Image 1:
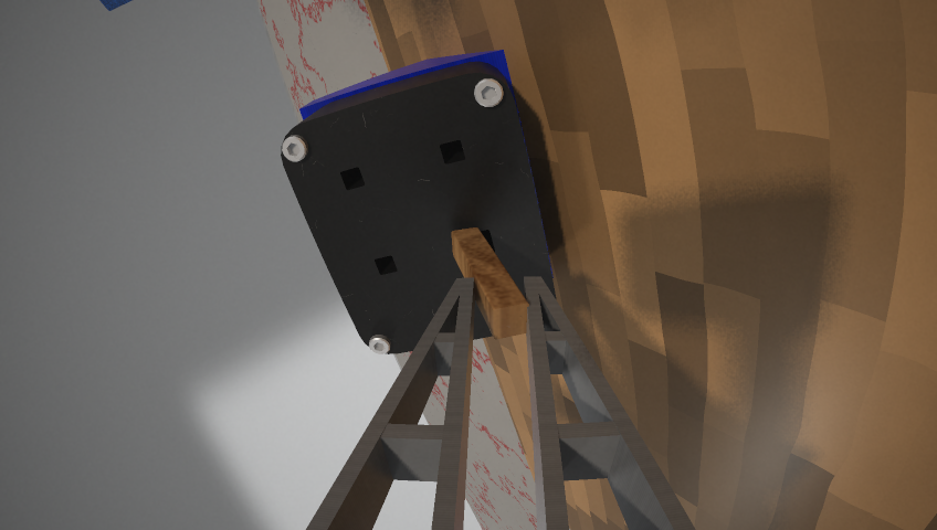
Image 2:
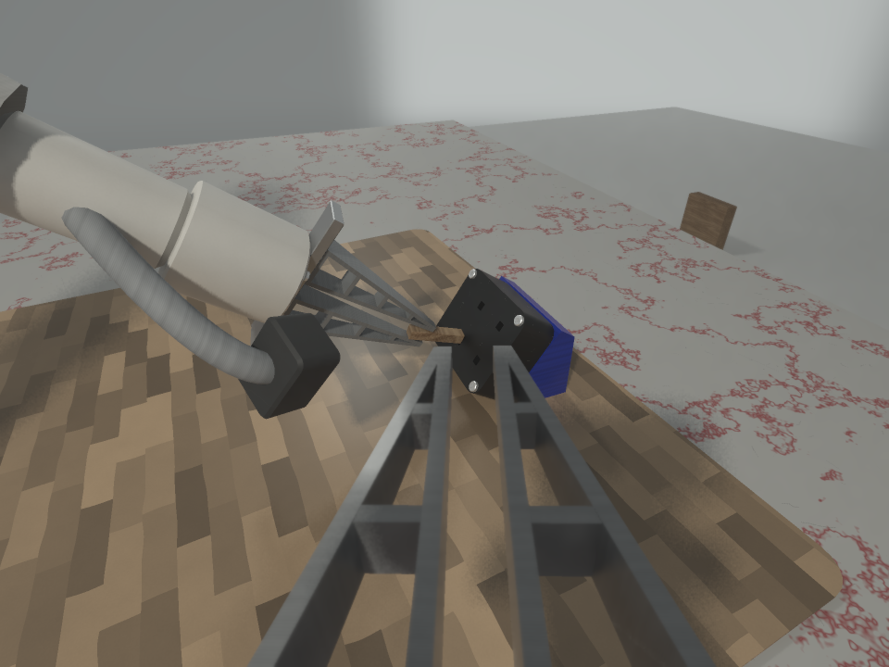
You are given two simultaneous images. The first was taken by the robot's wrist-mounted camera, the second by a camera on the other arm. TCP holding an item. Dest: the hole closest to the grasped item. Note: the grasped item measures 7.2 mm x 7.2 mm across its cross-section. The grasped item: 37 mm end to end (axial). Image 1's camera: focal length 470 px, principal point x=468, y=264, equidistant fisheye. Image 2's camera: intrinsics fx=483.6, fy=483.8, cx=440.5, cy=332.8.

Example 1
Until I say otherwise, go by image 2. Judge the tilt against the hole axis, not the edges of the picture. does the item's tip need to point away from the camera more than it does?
yes

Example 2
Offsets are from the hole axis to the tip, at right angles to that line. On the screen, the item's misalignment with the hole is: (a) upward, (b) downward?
(a) upward

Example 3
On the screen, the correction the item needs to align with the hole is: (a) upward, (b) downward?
(b) downward

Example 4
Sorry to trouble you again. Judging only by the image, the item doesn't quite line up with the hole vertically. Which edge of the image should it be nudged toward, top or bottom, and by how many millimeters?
Bottom, 1.4 mm

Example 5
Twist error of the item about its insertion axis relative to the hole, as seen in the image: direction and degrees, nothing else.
clockwise 11.7°

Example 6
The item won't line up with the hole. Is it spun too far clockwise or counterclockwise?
It's spun 11.7° too far clockwise.

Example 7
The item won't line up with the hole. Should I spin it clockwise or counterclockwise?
Spin it 11.7° counterclockwise.

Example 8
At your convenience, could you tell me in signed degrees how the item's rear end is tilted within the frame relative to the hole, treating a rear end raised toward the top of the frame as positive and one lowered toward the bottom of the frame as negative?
-13.5°

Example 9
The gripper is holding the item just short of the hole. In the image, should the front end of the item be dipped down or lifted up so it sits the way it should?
down

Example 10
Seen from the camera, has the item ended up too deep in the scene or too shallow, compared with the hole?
Too shallow

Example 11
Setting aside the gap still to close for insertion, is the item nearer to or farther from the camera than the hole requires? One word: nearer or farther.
nearer

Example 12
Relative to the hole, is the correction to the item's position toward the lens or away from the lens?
Away from the lens
